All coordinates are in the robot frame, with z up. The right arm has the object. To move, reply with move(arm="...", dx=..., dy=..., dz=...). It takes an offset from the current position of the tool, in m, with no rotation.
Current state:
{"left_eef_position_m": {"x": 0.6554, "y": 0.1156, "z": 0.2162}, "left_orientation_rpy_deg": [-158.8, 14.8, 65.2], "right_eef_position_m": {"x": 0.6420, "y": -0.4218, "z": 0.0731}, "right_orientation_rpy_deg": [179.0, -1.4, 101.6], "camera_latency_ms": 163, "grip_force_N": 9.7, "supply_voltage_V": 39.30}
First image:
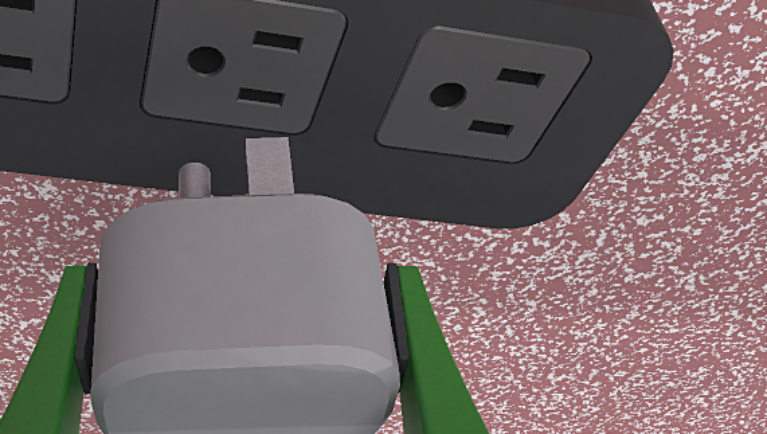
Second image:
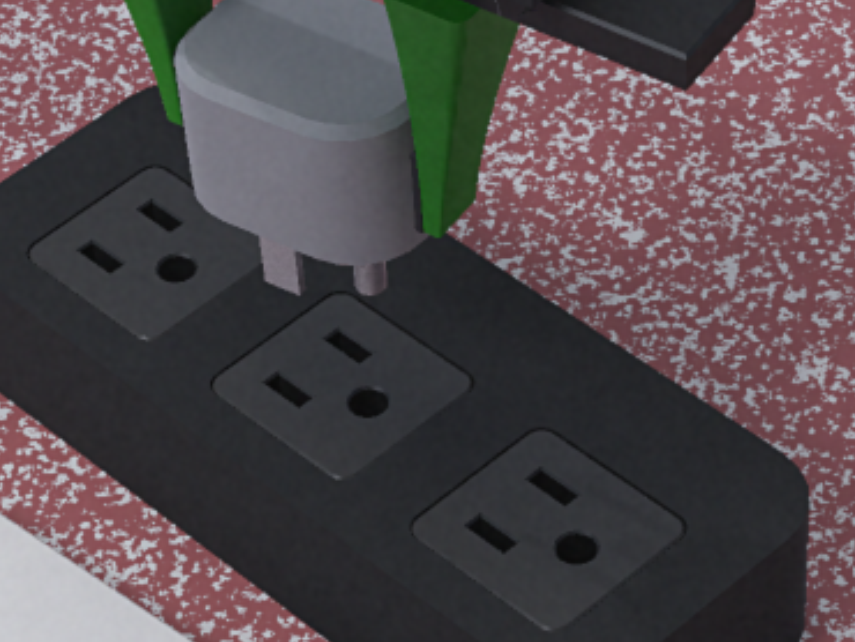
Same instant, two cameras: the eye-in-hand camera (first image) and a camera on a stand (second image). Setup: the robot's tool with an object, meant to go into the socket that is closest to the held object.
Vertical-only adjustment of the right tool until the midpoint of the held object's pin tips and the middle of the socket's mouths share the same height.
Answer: move(arm="right", dx=0.0000, dy=0.0000, dz=-0.0237)

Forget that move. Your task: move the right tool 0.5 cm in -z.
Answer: move(arm="right", dx=0.0000, dy=0.0000, dz=-0.0050)

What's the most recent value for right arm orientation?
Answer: [179.0, -1.4, 101.6]
